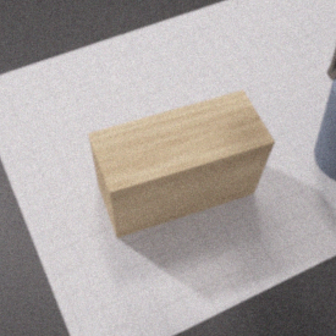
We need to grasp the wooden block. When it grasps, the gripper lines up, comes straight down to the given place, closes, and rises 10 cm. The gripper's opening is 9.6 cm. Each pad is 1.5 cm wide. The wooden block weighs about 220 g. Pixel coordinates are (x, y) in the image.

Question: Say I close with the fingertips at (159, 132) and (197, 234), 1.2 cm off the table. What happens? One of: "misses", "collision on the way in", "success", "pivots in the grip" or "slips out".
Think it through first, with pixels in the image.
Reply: Way in: clear.
The fingers overlap it by 5.6 cm from their tips.
Width at the pads: 4.8 cm
Once gripped, the pads press on it head-on.
Weight: about 220 g
Center of mass: (178, 166), 0.1 cm horizontally from the middle of where it's gripped
The pads can hold that.
Answer: success
